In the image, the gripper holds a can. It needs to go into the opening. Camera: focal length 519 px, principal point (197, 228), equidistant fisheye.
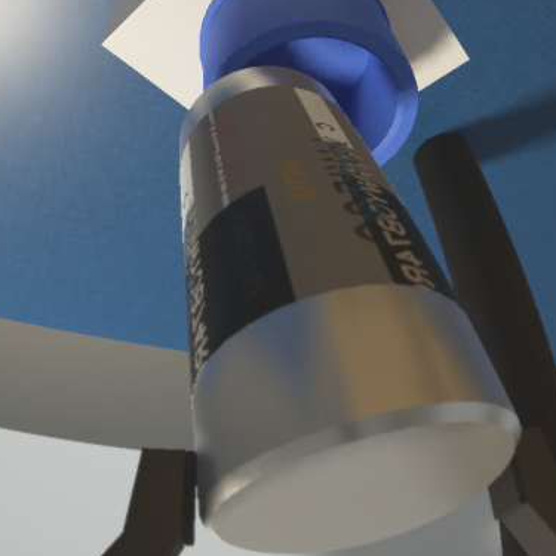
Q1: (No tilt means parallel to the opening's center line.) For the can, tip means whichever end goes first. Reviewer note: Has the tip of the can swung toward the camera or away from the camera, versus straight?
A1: The tip has swung 12° away from the camera.
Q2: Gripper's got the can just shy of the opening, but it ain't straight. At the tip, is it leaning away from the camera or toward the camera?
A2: Away
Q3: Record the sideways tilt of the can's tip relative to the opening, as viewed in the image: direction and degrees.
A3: Left, 7°
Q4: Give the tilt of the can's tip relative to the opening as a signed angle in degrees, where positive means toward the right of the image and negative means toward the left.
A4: -7°
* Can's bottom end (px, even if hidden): (262, 142)
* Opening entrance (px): (313, 117)
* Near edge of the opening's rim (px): (302, 42)
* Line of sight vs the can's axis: 30°
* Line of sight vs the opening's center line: 40°
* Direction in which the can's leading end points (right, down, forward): [-0.05, -0.61, 0.79]
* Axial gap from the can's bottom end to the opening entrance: 15 mm
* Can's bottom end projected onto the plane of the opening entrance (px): (259, 115)
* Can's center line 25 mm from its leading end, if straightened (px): (268, 195)
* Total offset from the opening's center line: 20 mm
